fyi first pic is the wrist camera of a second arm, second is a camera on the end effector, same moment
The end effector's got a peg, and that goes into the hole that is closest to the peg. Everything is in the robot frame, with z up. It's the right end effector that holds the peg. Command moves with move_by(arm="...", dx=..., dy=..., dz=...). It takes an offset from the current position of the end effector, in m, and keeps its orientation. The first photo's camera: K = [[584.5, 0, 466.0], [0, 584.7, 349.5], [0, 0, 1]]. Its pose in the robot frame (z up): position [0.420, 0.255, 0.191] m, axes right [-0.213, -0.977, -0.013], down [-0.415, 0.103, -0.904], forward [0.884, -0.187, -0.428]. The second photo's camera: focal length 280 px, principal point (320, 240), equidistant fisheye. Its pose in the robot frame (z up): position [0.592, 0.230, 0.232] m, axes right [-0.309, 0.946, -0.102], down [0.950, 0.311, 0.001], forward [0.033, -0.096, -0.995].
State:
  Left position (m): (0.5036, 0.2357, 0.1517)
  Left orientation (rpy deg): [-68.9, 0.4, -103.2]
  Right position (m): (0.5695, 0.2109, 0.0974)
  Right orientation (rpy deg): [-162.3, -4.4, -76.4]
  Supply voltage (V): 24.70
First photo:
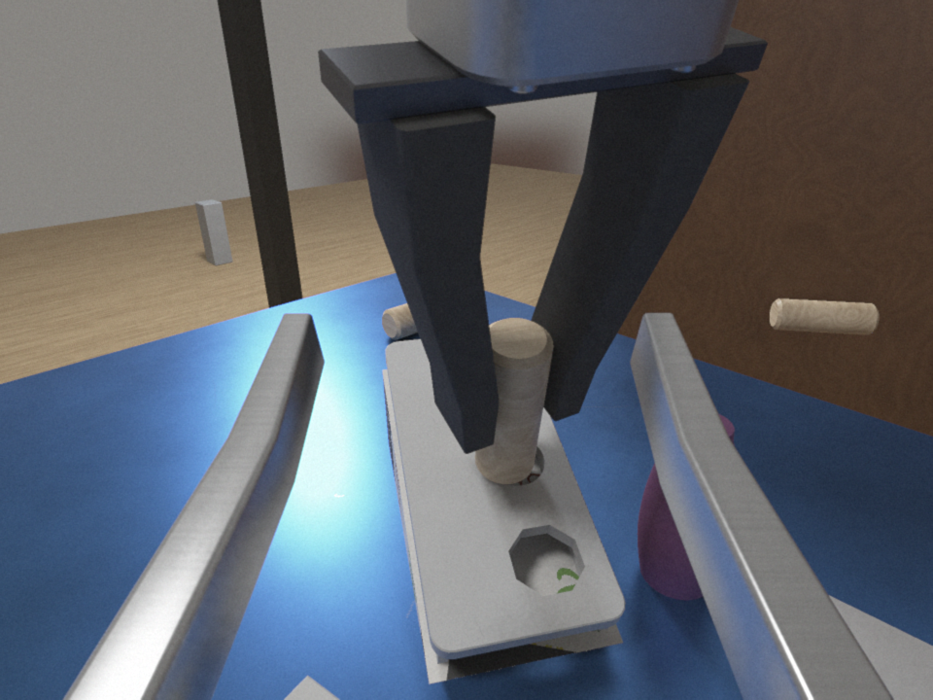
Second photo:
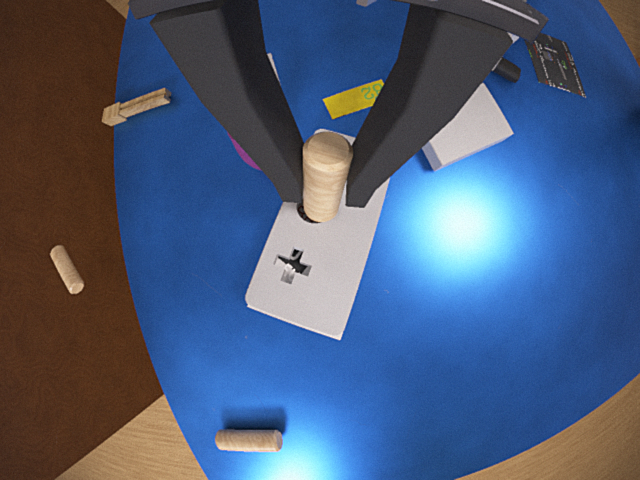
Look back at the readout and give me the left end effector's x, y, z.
(0.5036, 0.2357, 0.1517)
